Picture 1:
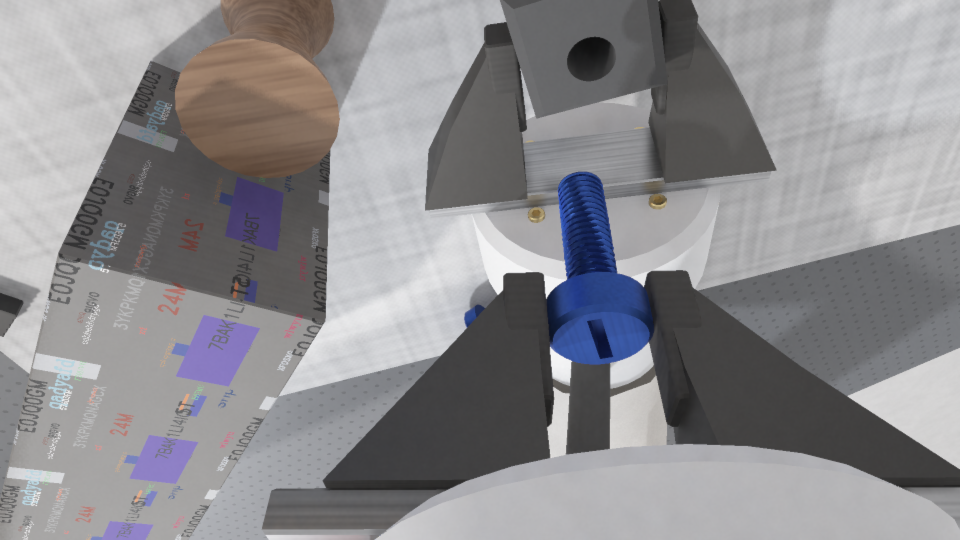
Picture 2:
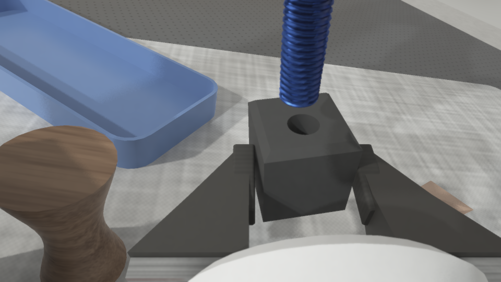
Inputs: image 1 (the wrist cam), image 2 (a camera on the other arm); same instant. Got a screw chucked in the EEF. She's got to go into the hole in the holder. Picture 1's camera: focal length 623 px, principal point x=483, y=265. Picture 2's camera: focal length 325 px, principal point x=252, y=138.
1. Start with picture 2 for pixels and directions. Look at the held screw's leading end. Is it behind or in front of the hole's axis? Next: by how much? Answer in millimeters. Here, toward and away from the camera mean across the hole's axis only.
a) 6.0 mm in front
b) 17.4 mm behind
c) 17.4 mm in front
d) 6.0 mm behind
c
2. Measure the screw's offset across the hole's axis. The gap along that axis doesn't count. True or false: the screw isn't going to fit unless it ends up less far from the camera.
False
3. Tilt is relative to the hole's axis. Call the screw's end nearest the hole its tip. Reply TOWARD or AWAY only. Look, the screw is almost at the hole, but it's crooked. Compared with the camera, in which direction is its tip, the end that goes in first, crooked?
AWAY
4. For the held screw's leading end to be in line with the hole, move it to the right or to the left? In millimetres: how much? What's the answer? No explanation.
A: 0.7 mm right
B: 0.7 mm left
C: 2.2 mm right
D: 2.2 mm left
C
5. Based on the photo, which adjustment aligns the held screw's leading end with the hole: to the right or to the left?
right
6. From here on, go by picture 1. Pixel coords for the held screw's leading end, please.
x=579, y=187
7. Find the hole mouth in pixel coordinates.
x=591, y=59
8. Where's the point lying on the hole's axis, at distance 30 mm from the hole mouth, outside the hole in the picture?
x=608, y=142
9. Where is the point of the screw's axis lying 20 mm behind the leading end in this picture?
x=589, y=257
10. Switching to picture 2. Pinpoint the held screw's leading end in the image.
x=298, y=96
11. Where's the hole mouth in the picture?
x=303, y=124
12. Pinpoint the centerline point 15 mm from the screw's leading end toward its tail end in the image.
x=304, y=40
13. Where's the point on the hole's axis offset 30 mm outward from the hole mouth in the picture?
x=313, y=38
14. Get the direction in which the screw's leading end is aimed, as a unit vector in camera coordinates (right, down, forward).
[0.02, 0.71, 0.70]
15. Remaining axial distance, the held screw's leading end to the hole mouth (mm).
22.9 mm
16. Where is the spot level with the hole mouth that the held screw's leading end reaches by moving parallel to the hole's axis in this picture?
x=292, y=160
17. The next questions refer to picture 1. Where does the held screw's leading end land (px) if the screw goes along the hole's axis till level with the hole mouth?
x=570, y=124
